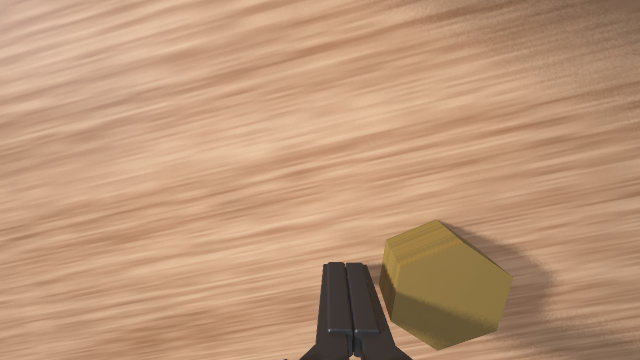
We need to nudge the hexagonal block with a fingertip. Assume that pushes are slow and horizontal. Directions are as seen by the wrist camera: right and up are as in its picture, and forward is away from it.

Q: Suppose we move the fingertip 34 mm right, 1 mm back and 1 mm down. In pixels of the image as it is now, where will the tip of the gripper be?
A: (407, 274)

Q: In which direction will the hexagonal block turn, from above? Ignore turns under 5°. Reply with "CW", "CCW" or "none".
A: none
